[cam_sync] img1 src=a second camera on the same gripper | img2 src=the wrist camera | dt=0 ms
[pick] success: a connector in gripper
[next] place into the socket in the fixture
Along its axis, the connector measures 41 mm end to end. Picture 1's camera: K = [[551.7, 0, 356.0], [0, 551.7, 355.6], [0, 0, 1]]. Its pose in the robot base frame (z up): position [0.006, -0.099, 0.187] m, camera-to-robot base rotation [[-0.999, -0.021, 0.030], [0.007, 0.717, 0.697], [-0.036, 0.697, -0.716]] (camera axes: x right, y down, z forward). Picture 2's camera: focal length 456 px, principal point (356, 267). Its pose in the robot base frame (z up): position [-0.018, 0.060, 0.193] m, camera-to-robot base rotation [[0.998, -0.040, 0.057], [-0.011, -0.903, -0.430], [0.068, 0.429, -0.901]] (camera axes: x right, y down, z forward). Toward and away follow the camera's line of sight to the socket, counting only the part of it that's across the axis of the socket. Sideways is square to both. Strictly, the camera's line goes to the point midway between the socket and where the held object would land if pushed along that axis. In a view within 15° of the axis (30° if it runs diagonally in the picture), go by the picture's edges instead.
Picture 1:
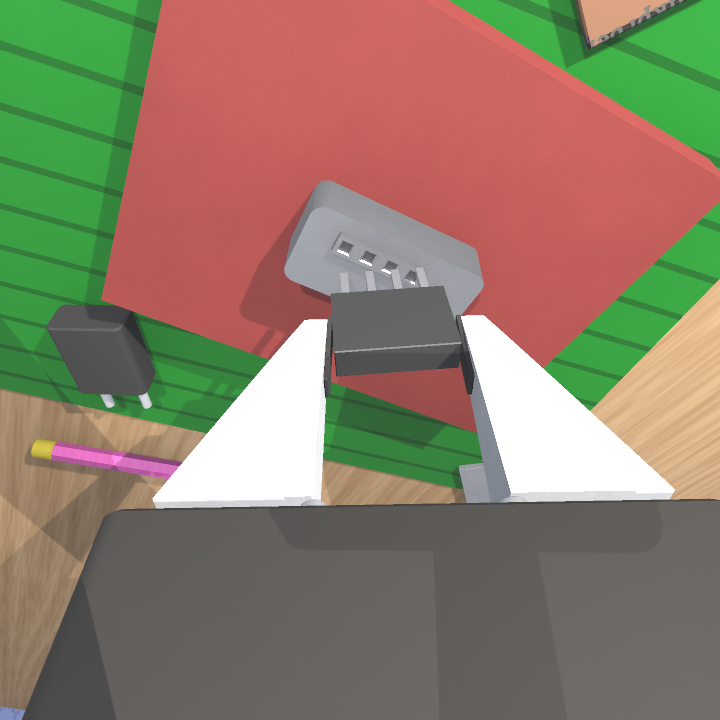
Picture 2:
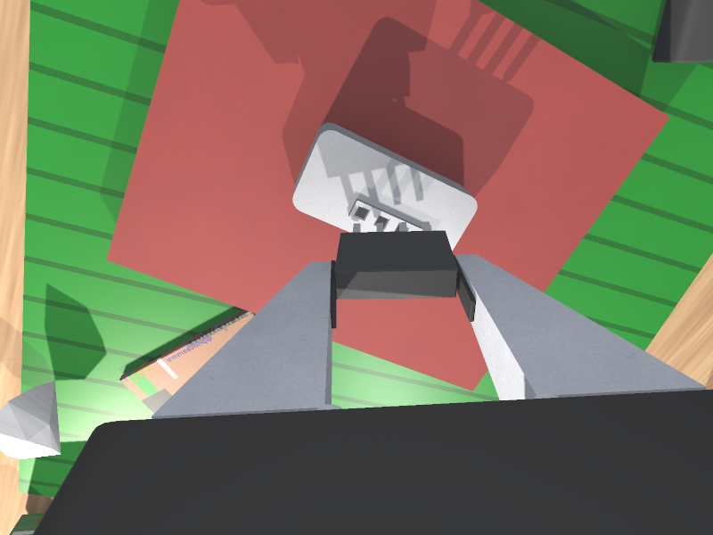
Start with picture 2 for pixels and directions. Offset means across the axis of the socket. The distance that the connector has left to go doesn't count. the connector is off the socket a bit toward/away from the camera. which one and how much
toward, 1.7 mm
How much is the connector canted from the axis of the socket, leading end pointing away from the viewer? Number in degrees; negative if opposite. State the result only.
0
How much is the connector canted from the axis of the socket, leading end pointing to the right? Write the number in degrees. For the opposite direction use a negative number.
+7
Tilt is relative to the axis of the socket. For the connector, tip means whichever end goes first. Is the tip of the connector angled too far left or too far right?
Too far right
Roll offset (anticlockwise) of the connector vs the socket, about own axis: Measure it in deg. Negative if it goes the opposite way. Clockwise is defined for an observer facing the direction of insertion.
+28
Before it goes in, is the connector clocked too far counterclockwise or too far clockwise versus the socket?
counterclockwise
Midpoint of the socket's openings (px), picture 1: (379, 263)
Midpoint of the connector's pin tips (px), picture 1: (381, 273)
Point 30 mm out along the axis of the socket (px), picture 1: (379, 324)
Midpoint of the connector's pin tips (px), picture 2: (391, 225)
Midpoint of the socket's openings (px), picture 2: (391, 226)
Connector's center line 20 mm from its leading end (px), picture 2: (393, 250)
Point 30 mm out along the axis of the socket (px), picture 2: (405, 261)
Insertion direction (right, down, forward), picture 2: [-0.07, -0.43, 0.90]
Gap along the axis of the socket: 3.4 mm
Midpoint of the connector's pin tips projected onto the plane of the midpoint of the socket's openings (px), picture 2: (389, 222)
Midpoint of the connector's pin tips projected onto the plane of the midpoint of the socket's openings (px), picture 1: (381, 267)
